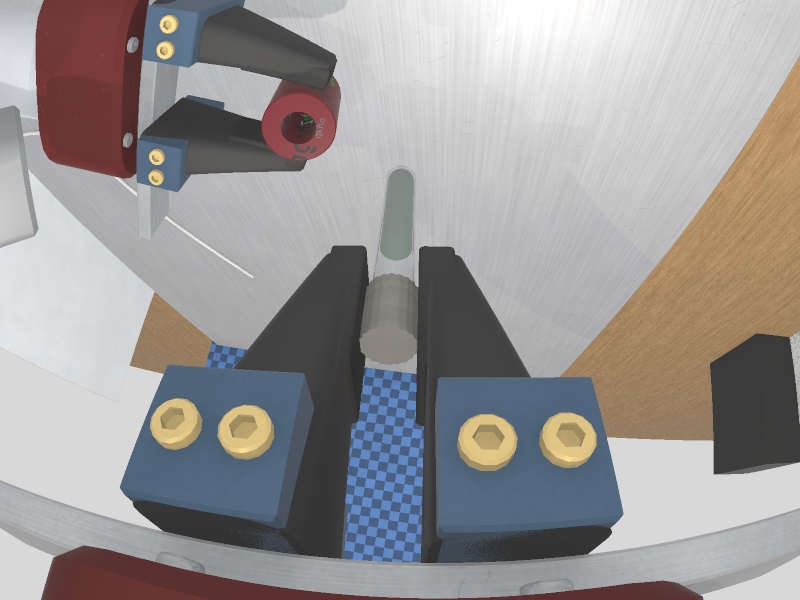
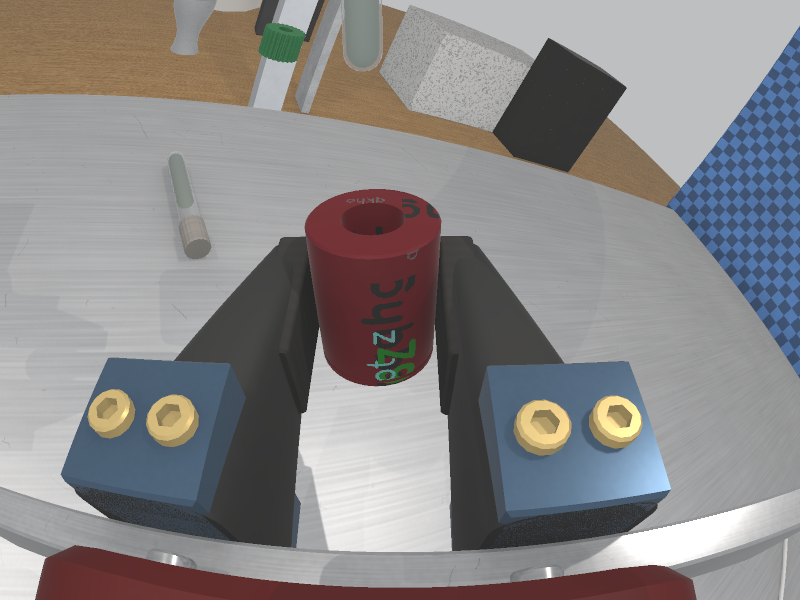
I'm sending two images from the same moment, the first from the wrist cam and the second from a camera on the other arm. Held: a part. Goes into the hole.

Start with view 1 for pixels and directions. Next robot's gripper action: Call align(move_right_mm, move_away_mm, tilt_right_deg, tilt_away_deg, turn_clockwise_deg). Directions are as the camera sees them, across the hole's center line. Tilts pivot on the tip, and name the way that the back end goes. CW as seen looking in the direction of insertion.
align(-31.4, -3.4, 6, 1, 0)
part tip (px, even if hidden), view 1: (401, 173)
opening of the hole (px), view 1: (298, 128)
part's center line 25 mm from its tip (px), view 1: (397, 222)
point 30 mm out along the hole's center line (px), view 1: (284, 174)
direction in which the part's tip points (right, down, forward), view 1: [0.04, -0.69, 0.72]
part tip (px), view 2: (363, 70)
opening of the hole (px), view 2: (372, 218)
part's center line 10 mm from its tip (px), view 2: (362, 26)
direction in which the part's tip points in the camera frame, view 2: [-0.01, 0.69, 0.72]
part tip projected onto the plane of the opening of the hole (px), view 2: (366, 151)
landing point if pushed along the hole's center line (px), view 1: (397, 143)
